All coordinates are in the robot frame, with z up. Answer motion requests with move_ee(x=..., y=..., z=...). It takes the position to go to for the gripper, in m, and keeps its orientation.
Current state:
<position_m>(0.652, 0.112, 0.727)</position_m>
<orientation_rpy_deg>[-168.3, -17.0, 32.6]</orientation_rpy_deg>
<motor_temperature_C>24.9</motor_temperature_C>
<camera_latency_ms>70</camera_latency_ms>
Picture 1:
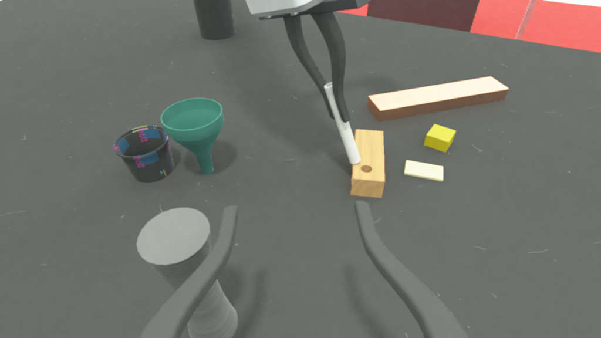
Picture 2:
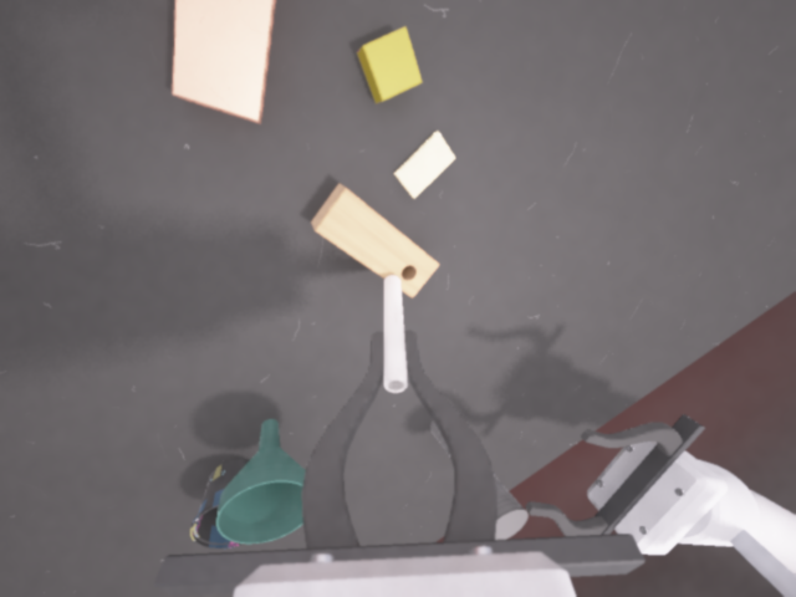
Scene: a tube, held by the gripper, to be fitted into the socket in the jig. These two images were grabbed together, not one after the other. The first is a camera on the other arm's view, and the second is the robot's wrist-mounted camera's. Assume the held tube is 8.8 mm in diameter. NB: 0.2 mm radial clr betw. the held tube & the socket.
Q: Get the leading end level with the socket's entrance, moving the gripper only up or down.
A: move_ee(x=0.652, y=0.112, z=0.725)
